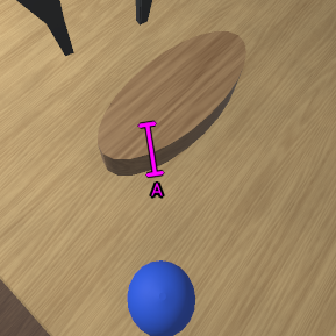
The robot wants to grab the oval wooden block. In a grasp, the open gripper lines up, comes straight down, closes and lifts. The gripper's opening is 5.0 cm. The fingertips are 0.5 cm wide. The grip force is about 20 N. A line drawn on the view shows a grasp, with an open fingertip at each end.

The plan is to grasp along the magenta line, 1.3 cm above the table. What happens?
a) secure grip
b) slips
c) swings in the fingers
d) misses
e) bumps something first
e
